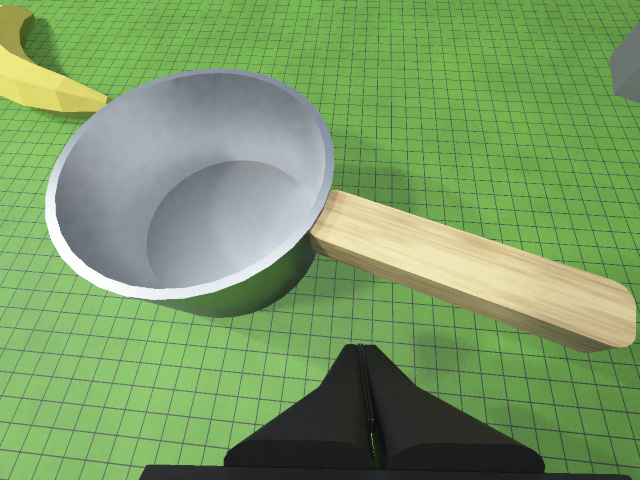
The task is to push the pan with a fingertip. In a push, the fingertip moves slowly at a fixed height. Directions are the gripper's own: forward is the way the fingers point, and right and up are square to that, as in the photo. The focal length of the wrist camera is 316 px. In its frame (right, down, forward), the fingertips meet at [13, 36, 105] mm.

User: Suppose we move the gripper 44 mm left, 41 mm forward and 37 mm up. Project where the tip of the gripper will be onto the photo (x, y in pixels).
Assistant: [246, 209]

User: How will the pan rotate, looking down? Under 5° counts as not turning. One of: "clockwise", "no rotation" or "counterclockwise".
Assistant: no rotation
